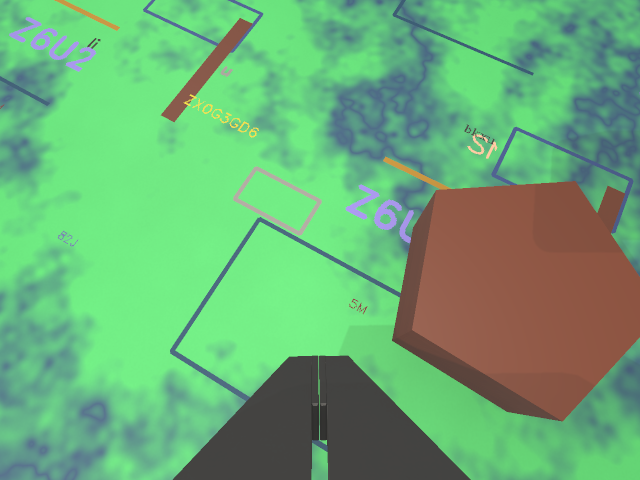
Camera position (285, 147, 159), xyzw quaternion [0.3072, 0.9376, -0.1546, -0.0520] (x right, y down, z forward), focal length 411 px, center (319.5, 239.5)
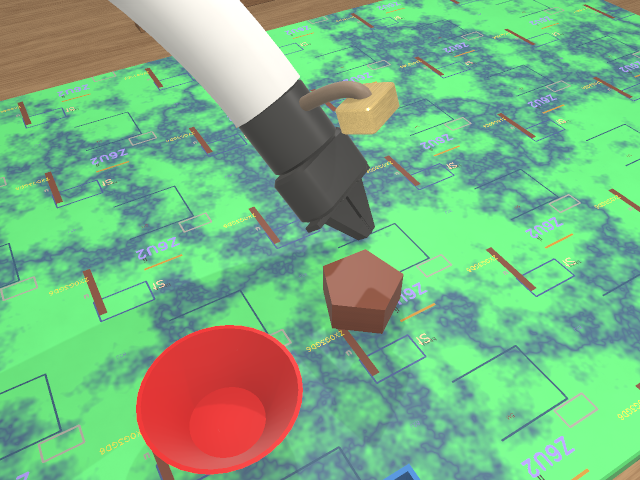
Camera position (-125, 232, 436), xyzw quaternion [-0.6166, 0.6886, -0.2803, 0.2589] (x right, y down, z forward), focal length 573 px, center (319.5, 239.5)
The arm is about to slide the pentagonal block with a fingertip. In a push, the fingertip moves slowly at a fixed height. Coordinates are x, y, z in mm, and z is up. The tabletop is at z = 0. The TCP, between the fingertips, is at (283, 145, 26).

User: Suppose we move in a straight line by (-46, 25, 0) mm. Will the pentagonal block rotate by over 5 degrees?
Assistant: Yes.
